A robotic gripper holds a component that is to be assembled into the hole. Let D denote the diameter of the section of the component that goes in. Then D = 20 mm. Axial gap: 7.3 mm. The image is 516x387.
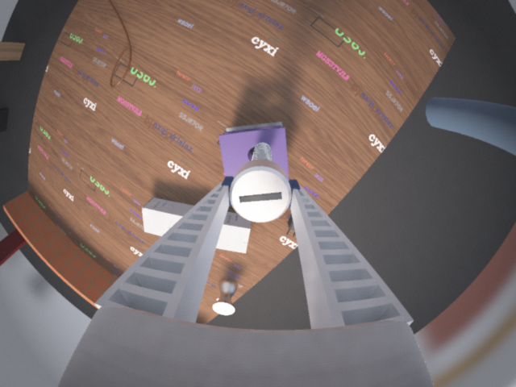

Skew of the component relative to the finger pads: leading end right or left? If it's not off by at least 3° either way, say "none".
none
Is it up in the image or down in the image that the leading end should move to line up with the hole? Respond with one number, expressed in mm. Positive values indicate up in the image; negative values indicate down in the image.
-8
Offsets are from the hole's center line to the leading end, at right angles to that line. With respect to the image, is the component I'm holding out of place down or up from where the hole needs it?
up
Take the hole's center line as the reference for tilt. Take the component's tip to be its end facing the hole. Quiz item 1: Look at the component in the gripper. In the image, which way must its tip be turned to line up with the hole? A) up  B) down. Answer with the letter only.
B
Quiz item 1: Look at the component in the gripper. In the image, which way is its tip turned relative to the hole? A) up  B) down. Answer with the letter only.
A
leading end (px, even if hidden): (262,150)
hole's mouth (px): (256,155)
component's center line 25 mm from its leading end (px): (262,155)
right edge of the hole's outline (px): (265,155)
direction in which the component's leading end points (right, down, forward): [0.03, -0.42, 0.91]
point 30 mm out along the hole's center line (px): (255,160)
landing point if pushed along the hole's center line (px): (262,149)
